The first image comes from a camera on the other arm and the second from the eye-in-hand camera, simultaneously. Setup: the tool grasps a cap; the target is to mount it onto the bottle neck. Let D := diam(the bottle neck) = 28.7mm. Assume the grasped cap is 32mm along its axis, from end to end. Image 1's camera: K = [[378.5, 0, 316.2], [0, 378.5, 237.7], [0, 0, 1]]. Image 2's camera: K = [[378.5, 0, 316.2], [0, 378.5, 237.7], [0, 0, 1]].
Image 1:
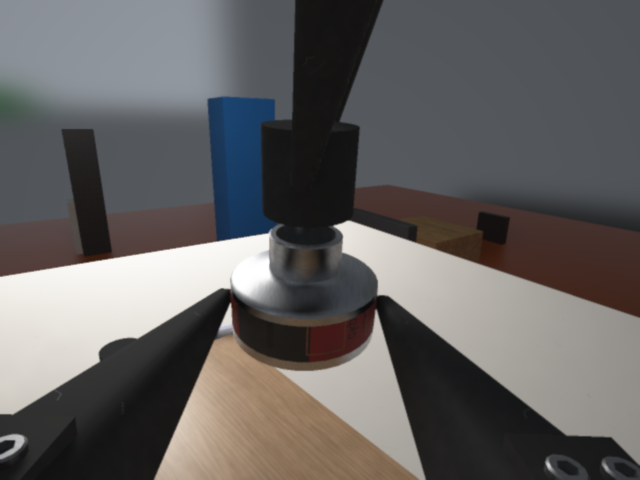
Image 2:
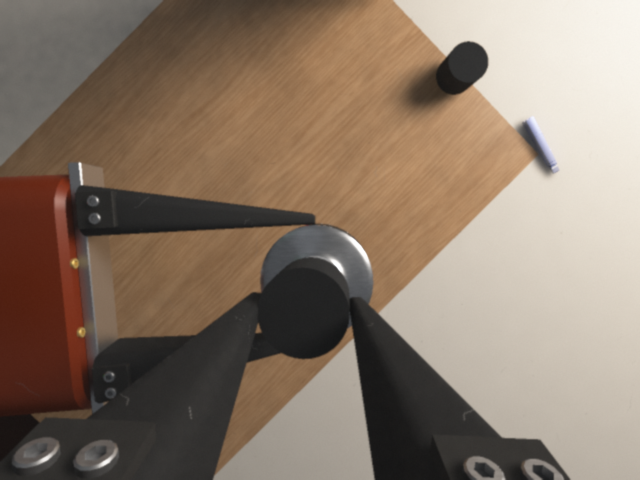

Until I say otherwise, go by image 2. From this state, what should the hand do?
It's lined up and straight, so guide it straight on.
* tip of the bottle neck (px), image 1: x=306, y=232
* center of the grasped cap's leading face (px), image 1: x=307, y=211
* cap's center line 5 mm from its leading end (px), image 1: x=308, y=198
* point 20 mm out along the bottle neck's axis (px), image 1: x=307, y=182
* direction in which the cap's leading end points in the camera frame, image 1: [-0.04, 0.92, 0.39]
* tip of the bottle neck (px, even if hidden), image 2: x=312, y=289
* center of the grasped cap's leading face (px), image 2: x=311, y=294
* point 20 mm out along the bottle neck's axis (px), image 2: x=308, y=299
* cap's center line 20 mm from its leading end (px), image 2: x=306, y=305
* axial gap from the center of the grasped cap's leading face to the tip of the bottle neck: 0.9 cm
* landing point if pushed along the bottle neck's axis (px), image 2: x=312, y=290
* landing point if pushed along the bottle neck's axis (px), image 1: x=307, y=232

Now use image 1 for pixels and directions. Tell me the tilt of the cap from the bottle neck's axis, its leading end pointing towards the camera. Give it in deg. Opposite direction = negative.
0

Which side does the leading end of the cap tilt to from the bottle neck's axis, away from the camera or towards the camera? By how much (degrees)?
0°
